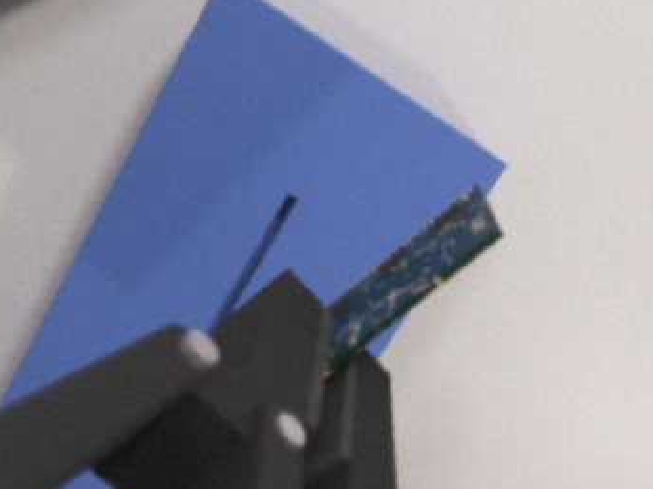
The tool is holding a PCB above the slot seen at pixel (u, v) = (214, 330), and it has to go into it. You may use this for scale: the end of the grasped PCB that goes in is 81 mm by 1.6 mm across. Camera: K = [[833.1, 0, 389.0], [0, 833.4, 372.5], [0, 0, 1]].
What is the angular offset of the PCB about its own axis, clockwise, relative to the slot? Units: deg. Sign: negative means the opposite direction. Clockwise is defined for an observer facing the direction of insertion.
17
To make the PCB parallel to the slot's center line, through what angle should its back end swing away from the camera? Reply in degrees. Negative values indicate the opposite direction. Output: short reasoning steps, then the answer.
Leading end at [333, 304]
10 mm back along its center line: [328, 317]
If it were straight, that would be at [335, 319]
The difference has a component of 1.5 px closer to the camera
At about 4.53 px/mm, that's 1.5 / 4.53 = 0.3 mm
Its back end leans asin(0.3 / 10) = 2° that way, so its leading end points farther from the camera
Answer: 2
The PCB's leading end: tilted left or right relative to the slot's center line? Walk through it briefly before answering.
Leading end at [333, 304]
10 mm back along its center line: [328, 317]
If it were straight, that would be at [335, 319]
The difference has a component of 6.5 px left
At about 4.77 px/mm, that's 6.5 / 4.77 = 1.4 mm
Its back end leans asin(1.4 / 10) = 8° that way, so its leading end points right
Answer: Right
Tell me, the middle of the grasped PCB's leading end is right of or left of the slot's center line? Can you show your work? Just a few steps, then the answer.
Leading end at [333, 304], slot at [214, 330]
Gap along the axis ≈ 34.3 mm
Pushed straight in, it lands at [330, 263]
Its miss has a component of 105.9 px right
Scale that way ≈ 3.88 px/mm
Offset = 105.9 / 3.88 = 27.3 mm
Answer: Right
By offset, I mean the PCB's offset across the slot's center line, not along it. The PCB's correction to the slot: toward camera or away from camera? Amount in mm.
Away from camera, 22.8 mm.
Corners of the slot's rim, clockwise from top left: [286, 197], [295, 203], [149, 449], [140, 444]
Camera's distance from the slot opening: 22.5 cm
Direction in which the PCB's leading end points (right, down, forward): [0.04, -0.34, 0.94]
